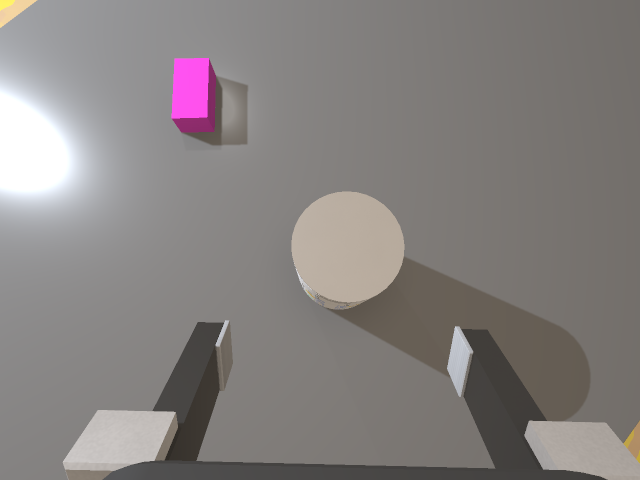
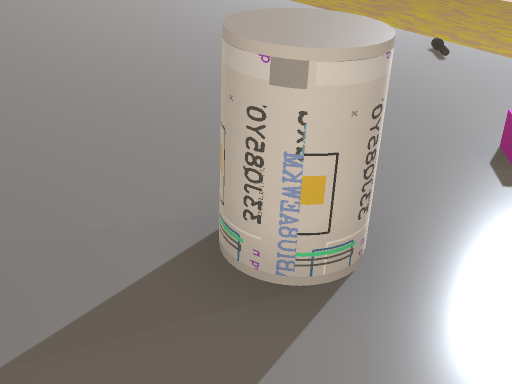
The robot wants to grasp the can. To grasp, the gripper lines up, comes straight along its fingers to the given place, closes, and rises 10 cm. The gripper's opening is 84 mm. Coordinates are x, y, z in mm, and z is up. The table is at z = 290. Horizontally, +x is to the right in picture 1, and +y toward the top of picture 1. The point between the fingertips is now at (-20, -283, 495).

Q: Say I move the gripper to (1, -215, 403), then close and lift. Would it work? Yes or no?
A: No

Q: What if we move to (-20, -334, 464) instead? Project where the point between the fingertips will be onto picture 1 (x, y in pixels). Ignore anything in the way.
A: (338, 464)

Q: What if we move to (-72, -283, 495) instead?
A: (206, 344)

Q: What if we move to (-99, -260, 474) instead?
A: (160, 289)

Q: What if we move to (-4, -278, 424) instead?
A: (361, 329)

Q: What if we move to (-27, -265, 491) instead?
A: (324, 298)

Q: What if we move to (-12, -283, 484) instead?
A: (360, 343)

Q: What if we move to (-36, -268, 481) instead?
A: (302, 306)

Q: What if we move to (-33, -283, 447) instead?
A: (310, 340)
